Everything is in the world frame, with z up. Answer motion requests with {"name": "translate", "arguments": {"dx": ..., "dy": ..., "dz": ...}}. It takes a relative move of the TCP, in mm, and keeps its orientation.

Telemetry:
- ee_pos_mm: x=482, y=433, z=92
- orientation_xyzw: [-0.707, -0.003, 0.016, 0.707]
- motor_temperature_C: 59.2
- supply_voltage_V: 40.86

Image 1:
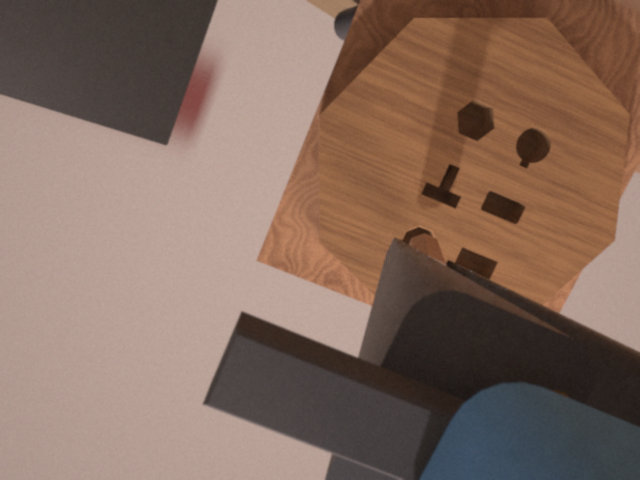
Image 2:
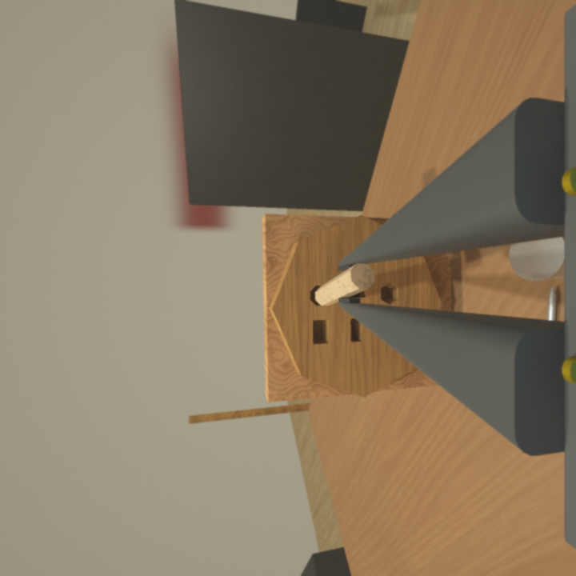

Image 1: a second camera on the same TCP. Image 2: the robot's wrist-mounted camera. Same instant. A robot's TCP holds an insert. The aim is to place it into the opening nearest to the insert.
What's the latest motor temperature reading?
59.2 C
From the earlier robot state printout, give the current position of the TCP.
x=482, y=433, z=92
